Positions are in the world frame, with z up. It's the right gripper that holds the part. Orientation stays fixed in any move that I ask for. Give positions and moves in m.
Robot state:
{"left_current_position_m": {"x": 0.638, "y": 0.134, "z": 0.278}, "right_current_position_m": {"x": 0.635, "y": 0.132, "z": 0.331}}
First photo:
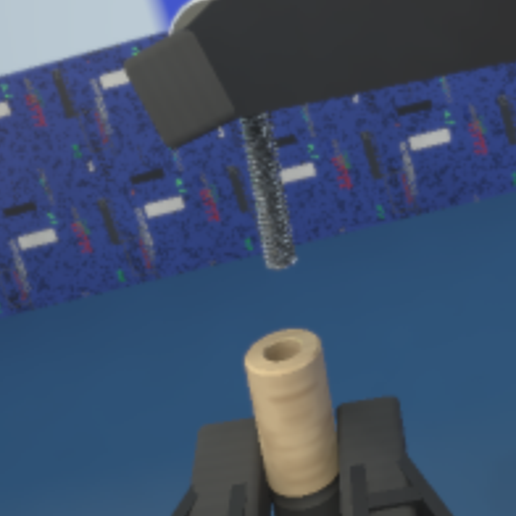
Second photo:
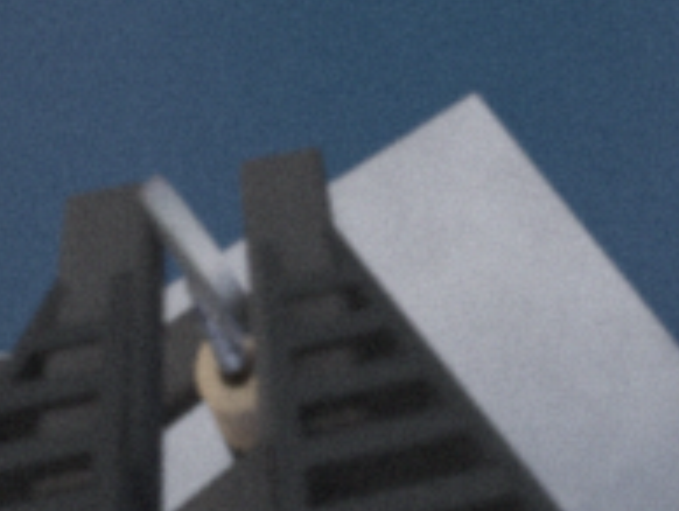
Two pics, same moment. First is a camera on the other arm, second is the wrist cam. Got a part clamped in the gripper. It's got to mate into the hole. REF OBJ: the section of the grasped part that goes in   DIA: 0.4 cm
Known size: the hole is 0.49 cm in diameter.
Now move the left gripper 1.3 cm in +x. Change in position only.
{"x": 0.013, "y": 0.000, "z": 0.000}
